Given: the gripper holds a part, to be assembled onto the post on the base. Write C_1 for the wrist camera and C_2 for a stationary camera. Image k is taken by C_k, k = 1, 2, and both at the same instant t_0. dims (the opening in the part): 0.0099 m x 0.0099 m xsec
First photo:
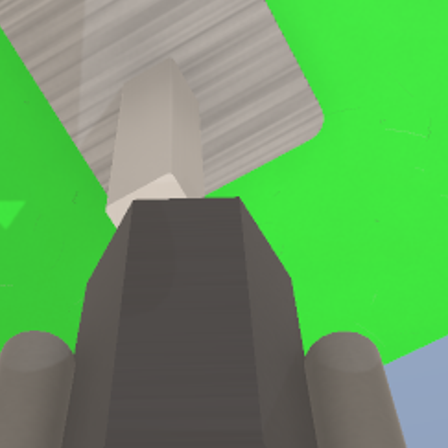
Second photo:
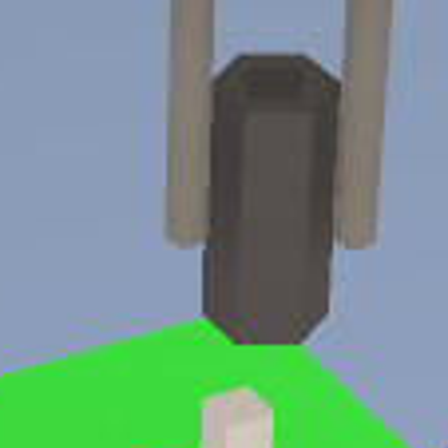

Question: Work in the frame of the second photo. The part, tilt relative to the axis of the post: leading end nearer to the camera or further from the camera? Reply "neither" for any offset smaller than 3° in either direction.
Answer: neither

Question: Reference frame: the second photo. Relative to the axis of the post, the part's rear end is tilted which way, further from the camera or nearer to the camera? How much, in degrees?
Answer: 1° nearer

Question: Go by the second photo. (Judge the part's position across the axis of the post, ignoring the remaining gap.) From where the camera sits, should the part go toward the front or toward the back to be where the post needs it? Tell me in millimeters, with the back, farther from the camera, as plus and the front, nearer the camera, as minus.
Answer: -1.0 mm

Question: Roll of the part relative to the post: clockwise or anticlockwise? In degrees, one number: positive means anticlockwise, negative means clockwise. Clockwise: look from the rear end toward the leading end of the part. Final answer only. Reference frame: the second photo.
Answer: -28

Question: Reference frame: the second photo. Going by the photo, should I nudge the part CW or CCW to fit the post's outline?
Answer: Nudge it 28° CCW.

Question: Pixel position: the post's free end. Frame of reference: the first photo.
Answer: (156, 221)

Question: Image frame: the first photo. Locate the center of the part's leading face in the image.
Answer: (188, 279)

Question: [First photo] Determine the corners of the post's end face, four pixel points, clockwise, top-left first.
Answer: (103, 208), (171, 171), (209, 234), (142, 269)

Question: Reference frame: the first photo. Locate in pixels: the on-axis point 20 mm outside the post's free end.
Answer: (154, 291)

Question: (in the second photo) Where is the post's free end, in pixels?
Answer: (238, 406)

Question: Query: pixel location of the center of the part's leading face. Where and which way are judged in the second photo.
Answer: (264, 315)

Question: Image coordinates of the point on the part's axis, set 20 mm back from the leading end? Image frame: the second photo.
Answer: (269, 217)

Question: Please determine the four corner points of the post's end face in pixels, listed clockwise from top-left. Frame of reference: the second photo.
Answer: (201, 399), (247, 386), (275, 413), (229, 427)

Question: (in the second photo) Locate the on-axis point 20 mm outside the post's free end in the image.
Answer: (243, 311)

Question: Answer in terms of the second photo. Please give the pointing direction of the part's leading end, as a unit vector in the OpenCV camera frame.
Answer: [-0.02, 0.79, 0.61]

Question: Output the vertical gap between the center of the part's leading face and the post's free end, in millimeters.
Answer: 18.8

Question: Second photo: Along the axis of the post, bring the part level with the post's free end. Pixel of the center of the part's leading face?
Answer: (259, 404)

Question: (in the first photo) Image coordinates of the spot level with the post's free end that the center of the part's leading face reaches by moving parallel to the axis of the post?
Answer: (186, 215)

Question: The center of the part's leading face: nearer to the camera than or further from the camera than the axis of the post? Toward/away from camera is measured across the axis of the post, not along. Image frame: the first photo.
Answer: nearer
